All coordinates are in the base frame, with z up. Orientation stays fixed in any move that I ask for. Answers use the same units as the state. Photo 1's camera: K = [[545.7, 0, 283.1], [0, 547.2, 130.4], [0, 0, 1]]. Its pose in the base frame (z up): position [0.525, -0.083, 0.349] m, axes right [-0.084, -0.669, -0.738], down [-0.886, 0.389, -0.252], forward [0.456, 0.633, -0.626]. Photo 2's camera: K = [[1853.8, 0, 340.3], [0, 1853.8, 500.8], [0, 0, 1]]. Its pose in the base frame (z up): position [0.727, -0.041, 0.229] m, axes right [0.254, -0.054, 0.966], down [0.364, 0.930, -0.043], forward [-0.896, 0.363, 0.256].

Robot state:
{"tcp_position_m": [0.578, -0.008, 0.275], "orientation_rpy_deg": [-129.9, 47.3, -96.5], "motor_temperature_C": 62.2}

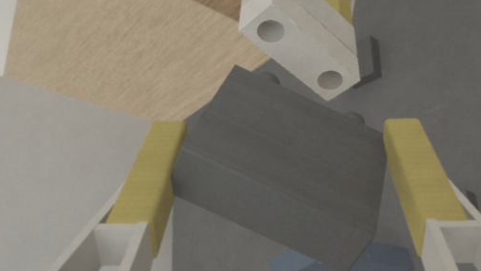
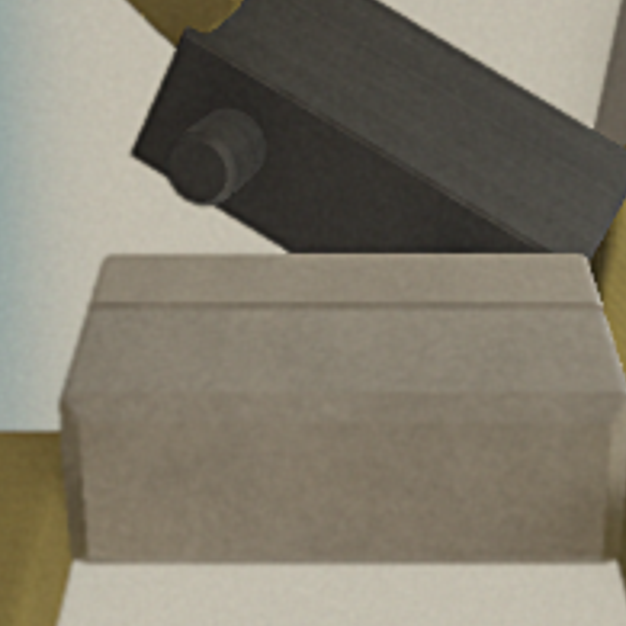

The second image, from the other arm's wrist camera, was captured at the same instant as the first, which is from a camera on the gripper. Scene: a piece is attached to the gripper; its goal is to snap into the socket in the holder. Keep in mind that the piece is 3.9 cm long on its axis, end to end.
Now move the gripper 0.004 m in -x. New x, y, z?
[0.574, -0.008, 0.275]
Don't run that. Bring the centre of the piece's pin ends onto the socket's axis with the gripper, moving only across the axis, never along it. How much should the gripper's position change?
[0.000, 0.001, 0.002]
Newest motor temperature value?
62.2 C
